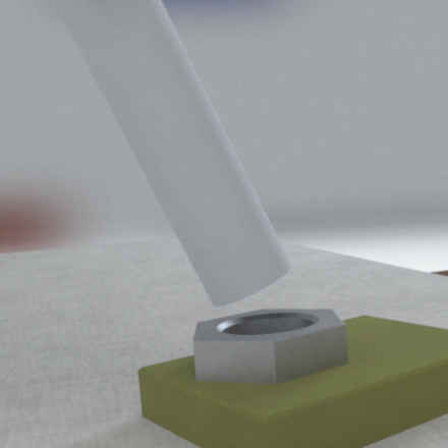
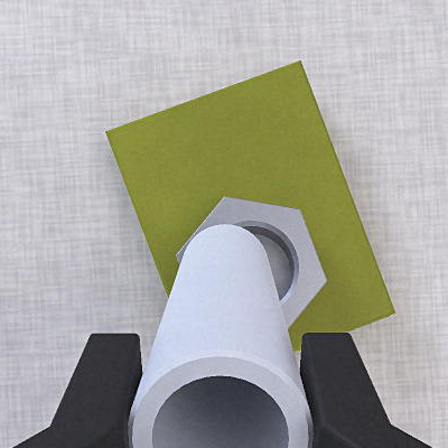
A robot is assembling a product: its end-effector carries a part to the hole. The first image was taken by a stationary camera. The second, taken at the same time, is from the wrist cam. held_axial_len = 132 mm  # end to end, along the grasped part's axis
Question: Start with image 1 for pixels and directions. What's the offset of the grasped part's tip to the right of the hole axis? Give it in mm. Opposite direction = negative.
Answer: -4.2
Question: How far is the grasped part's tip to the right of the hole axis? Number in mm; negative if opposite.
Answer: -4.2
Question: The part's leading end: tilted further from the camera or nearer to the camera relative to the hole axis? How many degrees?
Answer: 3.8° further
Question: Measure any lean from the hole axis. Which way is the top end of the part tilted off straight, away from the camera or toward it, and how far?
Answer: Toward the camera, 3.8 degrees
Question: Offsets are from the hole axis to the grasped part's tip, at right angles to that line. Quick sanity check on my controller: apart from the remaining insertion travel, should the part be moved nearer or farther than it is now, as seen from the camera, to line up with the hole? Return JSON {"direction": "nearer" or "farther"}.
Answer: {"direction": "nearer"}
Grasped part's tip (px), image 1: (252, 284)
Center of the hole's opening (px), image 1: (268, 322)
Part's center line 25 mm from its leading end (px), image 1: (218, 218)
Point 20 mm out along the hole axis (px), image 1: (263, 262)
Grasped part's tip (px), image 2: (225, 268)
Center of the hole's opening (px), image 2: (251, 268)
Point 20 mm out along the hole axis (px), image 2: (254, 256)
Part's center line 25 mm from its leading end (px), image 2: (224, 285)
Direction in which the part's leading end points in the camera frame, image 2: [-0.02, -0.37, 0.93]
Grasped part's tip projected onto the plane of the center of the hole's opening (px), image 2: (225, 275)
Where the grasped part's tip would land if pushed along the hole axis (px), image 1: (255, 319)
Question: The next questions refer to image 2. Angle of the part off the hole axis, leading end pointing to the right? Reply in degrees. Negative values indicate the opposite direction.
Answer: +0.6
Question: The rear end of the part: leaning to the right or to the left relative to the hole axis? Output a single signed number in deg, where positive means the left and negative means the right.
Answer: +0.6
